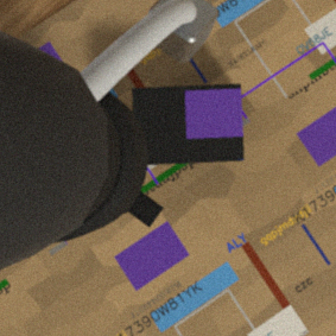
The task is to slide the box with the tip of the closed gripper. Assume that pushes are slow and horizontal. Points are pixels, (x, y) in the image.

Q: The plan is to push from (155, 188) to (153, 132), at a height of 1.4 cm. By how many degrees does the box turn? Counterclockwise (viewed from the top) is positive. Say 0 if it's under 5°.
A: -34

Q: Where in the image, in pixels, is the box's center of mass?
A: (189, 126)
